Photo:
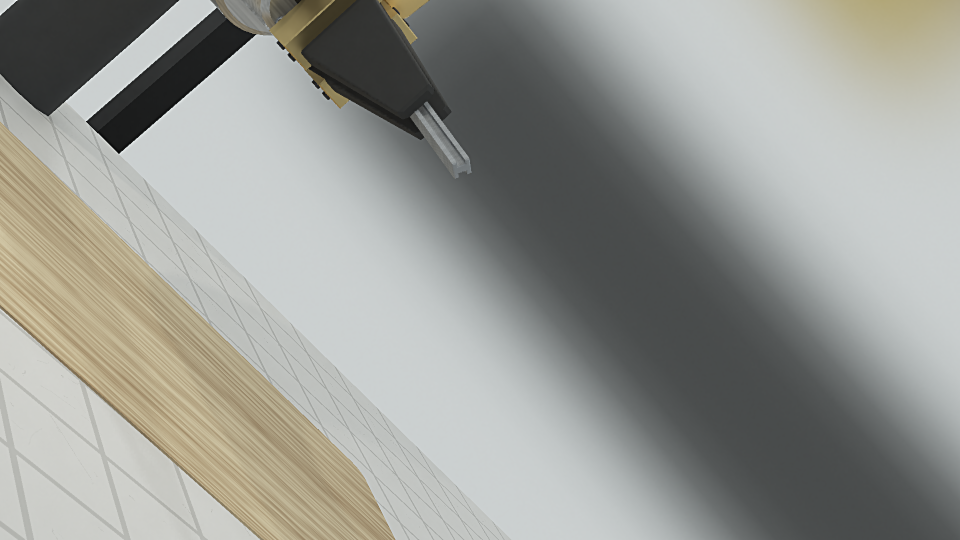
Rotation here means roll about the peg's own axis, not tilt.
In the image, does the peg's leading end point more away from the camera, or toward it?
Toward
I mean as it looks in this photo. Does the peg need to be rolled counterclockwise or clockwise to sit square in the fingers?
Counterclockwise
